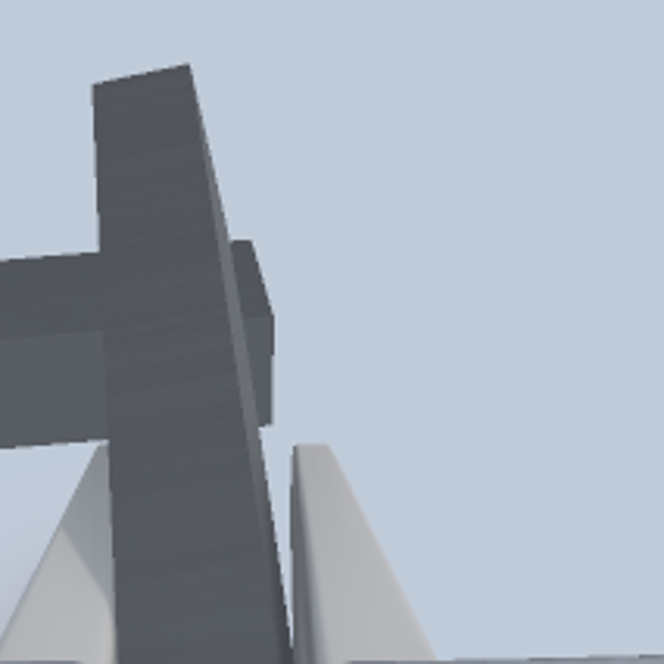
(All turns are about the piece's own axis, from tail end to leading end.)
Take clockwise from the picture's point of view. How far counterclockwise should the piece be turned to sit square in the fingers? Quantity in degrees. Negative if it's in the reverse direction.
-10.1
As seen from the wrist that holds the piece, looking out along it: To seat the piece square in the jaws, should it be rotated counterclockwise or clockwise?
Clockwise
